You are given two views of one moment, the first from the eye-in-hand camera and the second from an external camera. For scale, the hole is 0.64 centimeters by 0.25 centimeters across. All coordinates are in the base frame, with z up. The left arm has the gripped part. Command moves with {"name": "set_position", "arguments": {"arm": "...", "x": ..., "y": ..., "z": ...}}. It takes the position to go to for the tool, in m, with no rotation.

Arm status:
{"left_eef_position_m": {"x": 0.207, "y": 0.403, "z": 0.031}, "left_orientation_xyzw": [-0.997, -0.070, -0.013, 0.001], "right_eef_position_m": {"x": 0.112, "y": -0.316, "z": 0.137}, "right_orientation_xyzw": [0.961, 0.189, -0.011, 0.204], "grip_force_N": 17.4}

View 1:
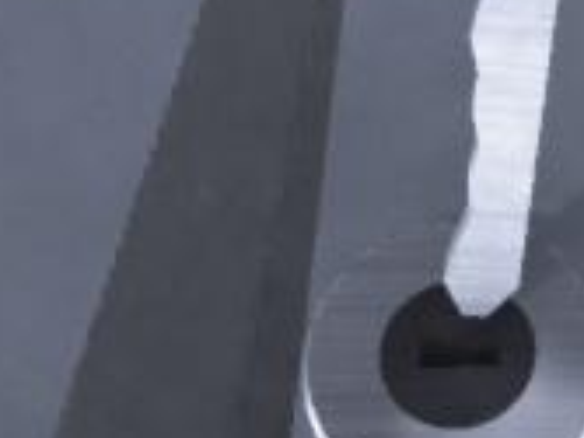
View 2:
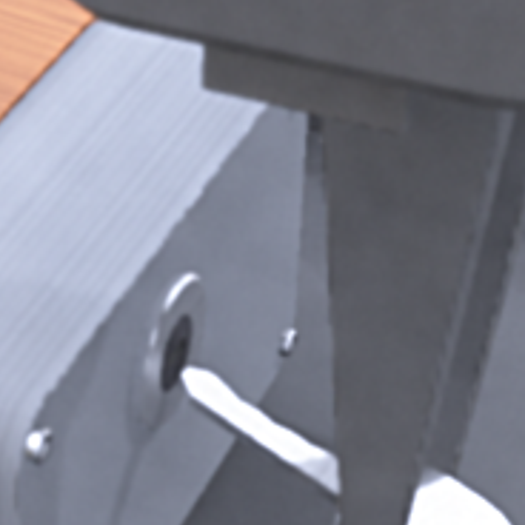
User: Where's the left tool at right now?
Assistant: {"x": 0.207, "y": 0.403, "z": 0.031}
